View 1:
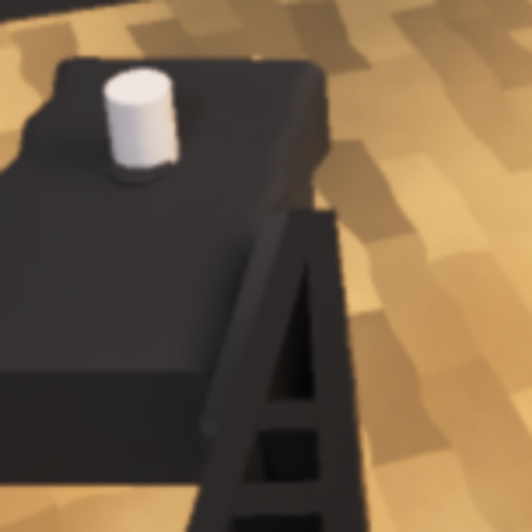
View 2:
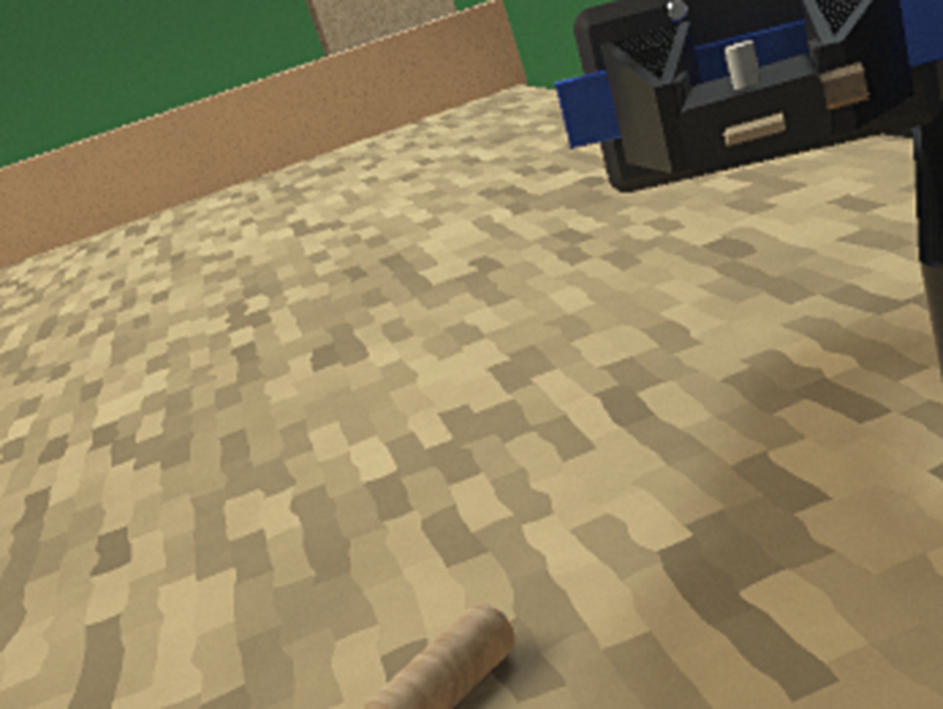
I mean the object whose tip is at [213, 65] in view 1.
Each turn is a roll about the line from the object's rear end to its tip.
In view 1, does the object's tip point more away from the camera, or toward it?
Away
